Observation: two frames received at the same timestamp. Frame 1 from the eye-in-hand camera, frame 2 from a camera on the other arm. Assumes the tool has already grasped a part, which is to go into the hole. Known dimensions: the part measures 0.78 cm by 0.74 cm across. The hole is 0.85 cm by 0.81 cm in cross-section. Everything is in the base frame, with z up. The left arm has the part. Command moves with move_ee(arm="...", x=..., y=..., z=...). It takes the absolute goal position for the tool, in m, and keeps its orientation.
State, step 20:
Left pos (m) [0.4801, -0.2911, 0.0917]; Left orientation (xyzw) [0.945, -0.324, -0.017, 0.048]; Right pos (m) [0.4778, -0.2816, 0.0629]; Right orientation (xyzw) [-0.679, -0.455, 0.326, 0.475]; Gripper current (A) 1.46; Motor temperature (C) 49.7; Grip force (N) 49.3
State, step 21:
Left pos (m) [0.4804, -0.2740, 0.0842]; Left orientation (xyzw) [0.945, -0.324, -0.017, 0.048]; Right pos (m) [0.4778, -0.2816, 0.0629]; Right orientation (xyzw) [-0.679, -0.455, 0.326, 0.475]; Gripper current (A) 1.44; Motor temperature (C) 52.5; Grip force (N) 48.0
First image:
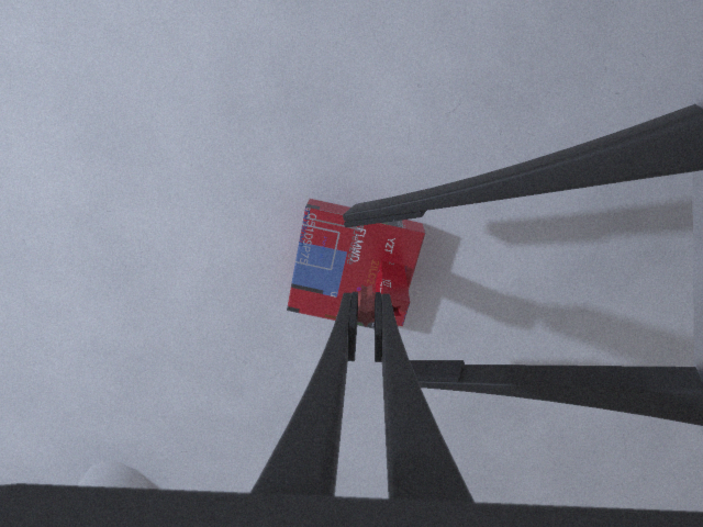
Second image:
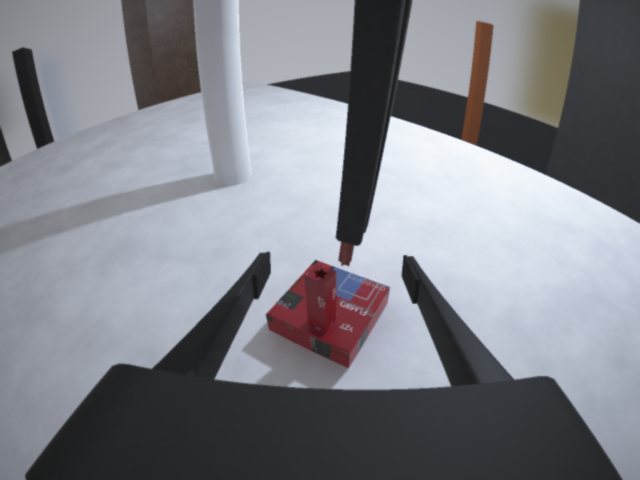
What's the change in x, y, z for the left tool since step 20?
[0.0003, 0.0171, -0.0075]
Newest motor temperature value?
52.5 C
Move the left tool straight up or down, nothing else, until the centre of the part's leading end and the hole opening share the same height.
move_ee(arm="left", x=0.4804, y=-0.2740, z=0.0837)
